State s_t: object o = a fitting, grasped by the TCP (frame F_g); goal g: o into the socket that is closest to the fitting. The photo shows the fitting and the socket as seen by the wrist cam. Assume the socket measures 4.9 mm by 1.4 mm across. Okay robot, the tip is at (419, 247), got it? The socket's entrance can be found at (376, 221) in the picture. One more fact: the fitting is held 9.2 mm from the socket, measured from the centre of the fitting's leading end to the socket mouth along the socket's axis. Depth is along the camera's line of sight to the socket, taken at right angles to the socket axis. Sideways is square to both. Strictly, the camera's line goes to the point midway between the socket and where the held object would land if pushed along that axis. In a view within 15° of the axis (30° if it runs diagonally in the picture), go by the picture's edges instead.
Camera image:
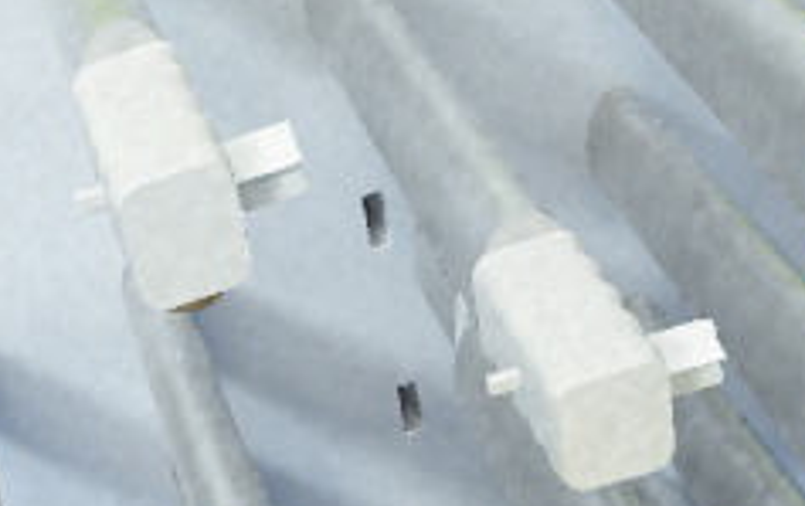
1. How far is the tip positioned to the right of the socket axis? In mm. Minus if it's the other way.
1.6

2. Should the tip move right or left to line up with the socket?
Left

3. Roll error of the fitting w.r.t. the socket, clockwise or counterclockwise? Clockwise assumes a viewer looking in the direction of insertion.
Clockwise

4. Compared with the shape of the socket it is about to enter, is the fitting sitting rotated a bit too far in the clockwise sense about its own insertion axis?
Yes

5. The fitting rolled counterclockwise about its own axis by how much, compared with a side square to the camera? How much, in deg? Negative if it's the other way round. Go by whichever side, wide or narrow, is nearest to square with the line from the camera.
-25

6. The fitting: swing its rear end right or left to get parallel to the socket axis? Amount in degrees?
0 deg

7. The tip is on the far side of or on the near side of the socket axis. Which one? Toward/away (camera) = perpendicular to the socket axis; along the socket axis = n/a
Near side

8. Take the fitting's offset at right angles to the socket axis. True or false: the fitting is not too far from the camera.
True

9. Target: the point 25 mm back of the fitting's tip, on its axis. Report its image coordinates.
(538, 447)

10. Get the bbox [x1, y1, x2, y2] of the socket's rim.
[362, 191, 391, 250]

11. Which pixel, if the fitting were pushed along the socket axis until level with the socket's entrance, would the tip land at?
(383, 187)

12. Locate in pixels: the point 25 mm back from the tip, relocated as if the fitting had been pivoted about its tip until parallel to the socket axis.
(538, 447)
